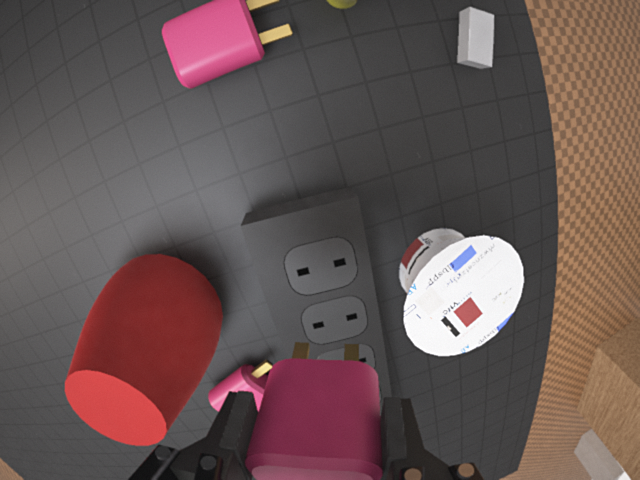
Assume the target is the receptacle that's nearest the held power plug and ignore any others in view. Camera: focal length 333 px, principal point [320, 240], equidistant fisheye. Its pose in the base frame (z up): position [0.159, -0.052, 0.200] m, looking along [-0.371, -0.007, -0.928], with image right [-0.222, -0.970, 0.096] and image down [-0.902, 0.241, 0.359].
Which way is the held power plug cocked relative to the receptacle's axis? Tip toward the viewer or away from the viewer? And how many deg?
Toward, 1 deg
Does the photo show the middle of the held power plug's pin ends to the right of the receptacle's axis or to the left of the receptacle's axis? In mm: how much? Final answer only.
Left, 5.2 mm
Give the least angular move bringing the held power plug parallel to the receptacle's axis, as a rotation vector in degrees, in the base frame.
[11, 1, 0]
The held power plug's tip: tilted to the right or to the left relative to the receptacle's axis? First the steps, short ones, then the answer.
Tip at [326, 345]
50 mm back along its center line: [316, 440]
If it were straight, that would be at [343, 436]
The difference has a component of 27.8 px to the left
At about 2.98 px/mm, that's 27.8 / 2.98 = 9.3 mm
Its tail end leans asin(9.3 / 50) = 11° that way, so its tip points to the right
Answer: Right
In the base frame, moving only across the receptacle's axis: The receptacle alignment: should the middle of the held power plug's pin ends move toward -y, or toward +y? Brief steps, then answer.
Move to the right ≈ 5.2 mm, along [-0.05, -1.00, 0.00]
Move away from the viewer ≈ -10.6 mm, along [-1.00, 0.05, 0.00]
y: 5.2 × -1.0 + -10.6 × 0.05 = -5.7 mm
Answer: -y
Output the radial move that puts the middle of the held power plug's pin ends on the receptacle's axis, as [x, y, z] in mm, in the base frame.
[10.3, -5.7, 0.0]
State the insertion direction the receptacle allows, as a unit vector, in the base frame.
[0.00, 0.00, -1.00]
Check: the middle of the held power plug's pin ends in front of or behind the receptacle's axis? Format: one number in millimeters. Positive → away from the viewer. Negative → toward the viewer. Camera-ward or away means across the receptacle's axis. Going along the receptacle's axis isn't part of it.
+10.6
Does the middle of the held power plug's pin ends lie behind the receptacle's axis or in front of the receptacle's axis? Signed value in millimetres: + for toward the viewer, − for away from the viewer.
-10.6
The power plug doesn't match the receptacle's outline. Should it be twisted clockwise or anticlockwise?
anticlockwise
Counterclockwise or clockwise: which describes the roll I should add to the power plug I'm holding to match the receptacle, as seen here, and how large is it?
Counterclockwise, 11°.
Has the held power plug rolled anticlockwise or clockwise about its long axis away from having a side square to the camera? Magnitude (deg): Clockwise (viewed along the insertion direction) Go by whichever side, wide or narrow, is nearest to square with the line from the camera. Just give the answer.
Anticlockwise, 5 deg
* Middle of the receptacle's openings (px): [321, 267]
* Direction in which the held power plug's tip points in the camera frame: [0.09, -0.41, 0.91]
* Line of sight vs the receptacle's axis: 26 deg
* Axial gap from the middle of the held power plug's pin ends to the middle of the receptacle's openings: 57.7 mm
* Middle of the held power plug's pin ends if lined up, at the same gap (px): [334, 325]
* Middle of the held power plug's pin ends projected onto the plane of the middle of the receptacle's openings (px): [315, 284]
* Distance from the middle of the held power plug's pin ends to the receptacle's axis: 11.8 mm
